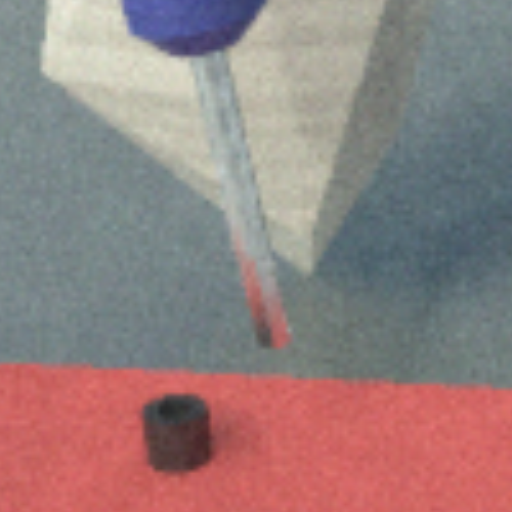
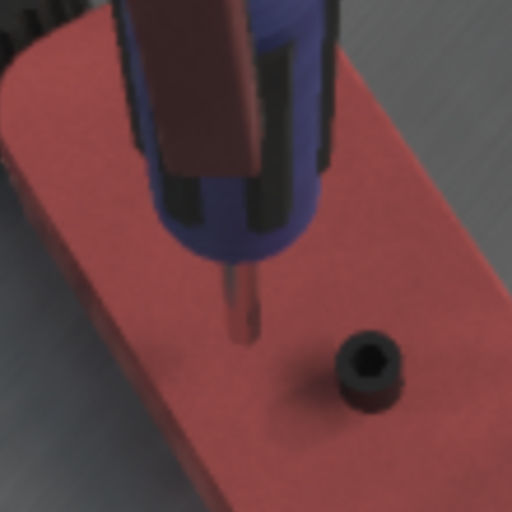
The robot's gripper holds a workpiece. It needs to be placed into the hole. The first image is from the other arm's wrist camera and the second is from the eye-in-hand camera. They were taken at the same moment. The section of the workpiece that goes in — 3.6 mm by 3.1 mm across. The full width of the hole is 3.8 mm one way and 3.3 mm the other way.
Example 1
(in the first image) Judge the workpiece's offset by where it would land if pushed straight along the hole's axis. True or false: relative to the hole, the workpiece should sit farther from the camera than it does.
False
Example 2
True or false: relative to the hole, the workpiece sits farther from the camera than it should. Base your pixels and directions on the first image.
True
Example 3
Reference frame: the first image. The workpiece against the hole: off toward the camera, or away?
away
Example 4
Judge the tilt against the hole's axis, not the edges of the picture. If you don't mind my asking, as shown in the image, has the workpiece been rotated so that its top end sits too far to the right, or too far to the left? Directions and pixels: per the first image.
Its top end sits 8° too far to the left.
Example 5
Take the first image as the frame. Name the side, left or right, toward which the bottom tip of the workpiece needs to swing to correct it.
left
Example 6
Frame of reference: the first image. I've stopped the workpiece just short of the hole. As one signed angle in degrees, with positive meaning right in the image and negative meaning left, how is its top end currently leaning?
-8°
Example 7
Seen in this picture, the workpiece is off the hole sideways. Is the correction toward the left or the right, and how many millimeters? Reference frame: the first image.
Toward the left, 10 mm
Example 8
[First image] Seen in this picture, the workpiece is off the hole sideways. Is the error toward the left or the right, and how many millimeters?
Toward the right, 10 mm
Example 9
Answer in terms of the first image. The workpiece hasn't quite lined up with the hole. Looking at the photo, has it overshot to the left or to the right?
It has overshot to the right.
